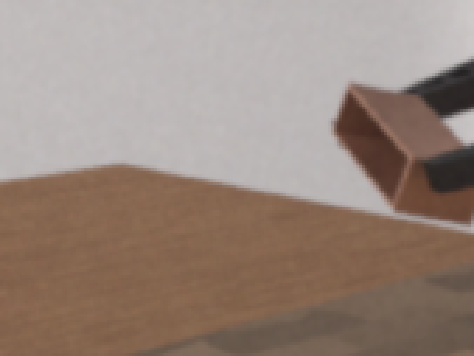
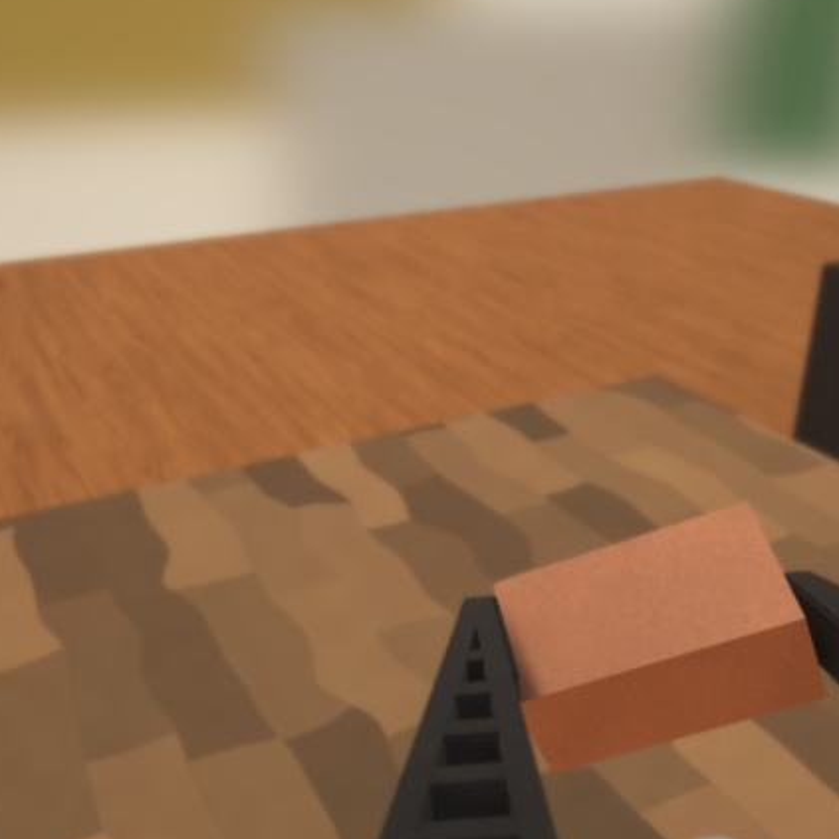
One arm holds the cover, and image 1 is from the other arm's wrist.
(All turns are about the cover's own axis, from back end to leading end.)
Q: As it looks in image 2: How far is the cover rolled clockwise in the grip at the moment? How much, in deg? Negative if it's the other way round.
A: -19
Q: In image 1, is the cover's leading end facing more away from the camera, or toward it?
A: Toward
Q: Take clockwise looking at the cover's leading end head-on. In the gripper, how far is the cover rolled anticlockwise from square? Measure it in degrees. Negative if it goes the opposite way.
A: -19
